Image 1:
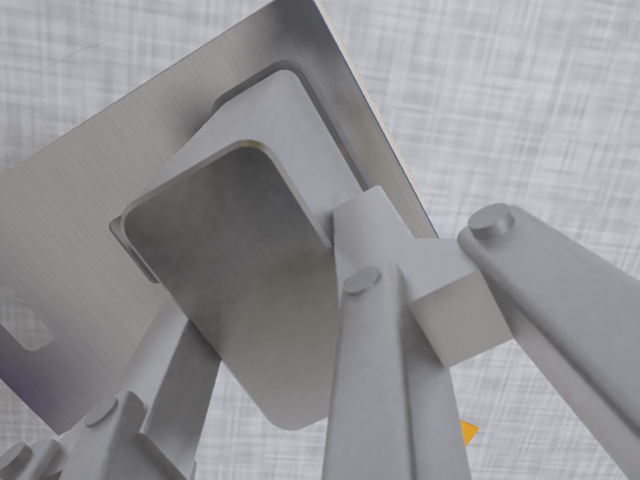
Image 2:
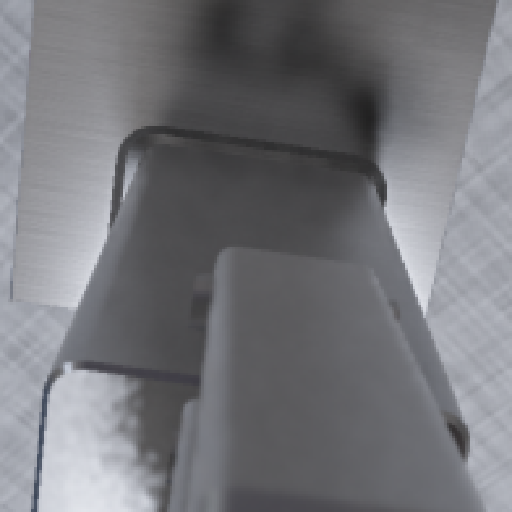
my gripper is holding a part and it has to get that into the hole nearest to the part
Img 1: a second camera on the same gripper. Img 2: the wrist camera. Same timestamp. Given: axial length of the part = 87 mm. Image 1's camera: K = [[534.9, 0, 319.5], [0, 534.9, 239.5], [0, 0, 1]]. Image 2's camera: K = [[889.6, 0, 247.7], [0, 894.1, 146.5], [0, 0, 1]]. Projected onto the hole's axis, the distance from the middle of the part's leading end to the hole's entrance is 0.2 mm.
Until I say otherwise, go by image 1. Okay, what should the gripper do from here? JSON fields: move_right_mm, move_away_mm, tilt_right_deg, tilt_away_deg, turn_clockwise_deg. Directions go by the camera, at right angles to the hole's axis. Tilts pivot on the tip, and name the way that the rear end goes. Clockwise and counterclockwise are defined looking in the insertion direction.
{"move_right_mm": 1.0, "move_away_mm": 0.9, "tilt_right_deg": 0, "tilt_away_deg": 0, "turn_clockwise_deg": 0}
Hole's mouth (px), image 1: (297, 161)
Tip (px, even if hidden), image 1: (294, 158)
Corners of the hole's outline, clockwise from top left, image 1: (208, 111), (295, 58), (380, 208), (299, 251)
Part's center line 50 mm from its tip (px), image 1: (285, 218)
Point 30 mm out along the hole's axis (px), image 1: (293, 193)
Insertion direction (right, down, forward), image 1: [0.00, -0.40, 0.92]
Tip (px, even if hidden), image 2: (252, 217)
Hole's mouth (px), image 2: (245, 217)
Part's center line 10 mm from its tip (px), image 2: (251, 235)
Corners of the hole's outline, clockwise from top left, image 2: (129, 130), (382, 167), (356, 298), (113, 264)
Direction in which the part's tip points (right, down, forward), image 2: [0.01, -0.28, 0.96]
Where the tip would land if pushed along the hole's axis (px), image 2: (252, 216)
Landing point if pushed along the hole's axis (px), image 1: (294, 158)

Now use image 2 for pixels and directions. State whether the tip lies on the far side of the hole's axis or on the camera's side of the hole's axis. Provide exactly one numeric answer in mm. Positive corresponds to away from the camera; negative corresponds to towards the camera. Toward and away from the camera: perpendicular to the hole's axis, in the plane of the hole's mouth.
-0.1
